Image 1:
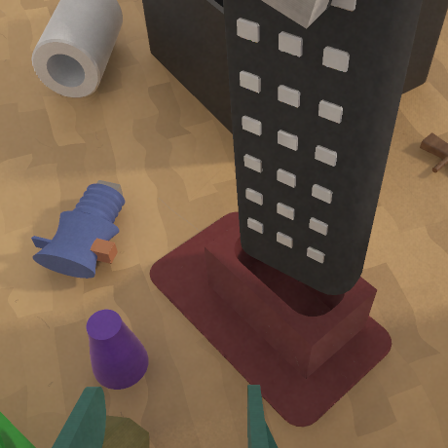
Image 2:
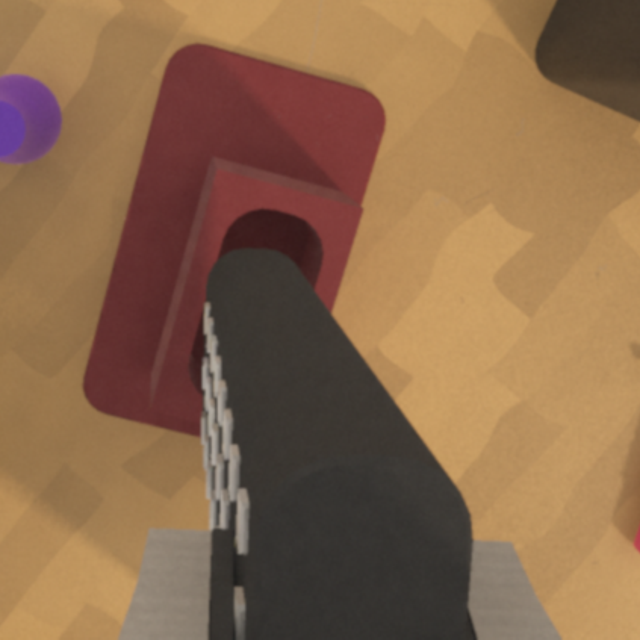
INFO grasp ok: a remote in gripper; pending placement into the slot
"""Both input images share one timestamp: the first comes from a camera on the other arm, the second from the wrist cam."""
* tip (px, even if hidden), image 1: [299, 254]
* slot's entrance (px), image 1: [288, 267]
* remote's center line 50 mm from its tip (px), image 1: [308, 127]
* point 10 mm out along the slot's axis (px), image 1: [289, 249]
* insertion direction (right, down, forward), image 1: [0.01, 0.59, 0.81]
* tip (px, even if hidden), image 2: [251, 350]
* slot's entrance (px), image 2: [255, 311]
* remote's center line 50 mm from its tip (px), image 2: [280, 438]
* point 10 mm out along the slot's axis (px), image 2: [259, 324]
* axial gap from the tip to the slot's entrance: 12.5 mm
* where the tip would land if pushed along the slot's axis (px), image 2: [246, 332]
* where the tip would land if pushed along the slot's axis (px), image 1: [297, 277]
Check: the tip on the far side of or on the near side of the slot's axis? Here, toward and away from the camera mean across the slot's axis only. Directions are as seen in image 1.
near side
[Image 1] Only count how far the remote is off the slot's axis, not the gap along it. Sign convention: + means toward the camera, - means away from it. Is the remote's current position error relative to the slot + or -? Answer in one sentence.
The error is +.
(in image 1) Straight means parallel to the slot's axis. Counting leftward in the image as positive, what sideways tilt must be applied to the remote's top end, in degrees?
-2°
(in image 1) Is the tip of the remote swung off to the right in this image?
Yes.
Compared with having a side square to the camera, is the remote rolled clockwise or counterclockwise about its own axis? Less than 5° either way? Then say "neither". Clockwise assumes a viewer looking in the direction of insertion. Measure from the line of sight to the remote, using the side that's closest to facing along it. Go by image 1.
clockwise
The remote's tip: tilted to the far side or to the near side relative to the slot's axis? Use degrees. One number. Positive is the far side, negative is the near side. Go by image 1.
-1
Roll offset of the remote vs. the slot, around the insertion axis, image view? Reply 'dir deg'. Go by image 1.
ccw 14
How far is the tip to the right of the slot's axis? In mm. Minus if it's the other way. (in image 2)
-3.0
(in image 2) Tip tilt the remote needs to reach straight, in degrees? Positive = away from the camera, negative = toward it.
-2°
